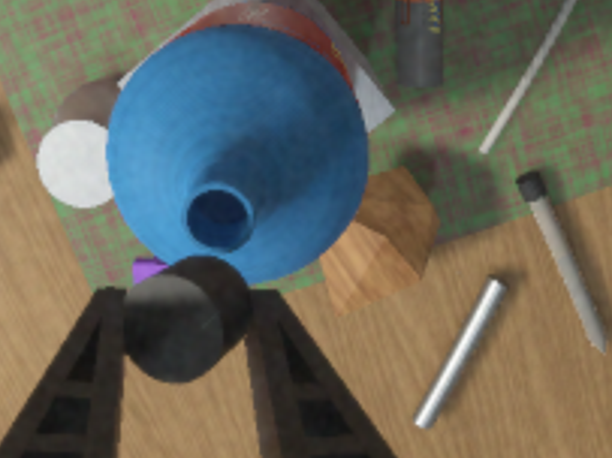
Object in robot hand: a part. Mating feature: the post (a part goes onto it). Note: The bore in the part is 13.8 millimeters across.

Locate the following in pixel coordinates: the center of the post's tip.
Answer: (217, 219)
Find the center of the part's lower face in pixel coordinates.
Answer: (205, 304)
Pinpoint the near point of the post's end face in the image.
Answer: (227, 184)
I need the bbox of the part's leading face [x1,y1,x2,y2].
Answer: [158, 254, 254, 352]
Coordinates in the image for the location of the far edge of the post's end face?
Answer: (207, 253)
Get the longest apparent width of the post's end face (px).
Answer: 76
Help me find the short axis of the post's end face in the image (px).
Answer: 71
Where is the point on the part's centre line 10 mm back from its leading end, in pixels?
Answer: (182, 320)
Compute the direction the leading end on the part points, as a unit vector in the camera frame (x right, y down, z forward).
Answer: [0.44, -0.13, 0.89]
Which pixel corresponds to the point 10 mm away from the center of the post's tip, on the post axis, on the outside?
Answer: (210, 239)
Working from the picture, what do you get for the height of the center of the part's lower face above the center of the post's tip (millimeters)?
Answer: 10.2
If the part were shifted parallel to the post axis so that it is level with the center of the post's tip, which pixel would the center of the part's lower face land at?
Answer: (212, 280)
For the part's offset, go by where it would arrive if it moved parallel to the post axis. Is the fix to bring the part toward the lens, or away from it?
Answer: Toward the lens, 11.3 mm.
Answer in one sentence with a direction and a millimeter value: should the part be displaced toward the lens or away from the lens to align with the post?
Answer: It should be displaced 11.3 mm toward the lens.
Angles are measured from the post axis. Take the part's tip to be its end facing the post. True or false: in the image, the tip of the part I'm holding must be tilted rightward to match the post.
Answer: False
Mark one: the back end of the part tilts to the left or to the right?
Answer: left
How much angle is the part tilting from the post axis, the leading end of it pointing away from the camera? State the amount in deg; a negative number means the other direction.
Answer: 4.7
